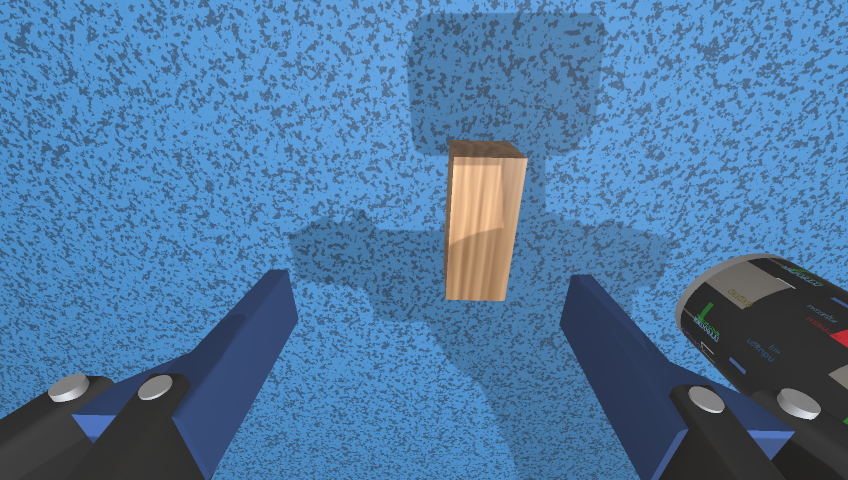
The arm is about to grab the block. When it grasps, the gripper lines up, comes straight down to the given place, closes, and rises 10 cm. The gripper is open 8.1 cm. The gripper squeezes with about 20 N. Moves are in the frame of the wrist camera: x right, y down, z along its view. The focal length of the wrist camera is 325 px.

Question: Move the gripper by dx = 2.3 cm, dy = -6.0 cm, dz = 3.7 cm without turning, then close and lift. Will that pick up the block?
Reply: Yes
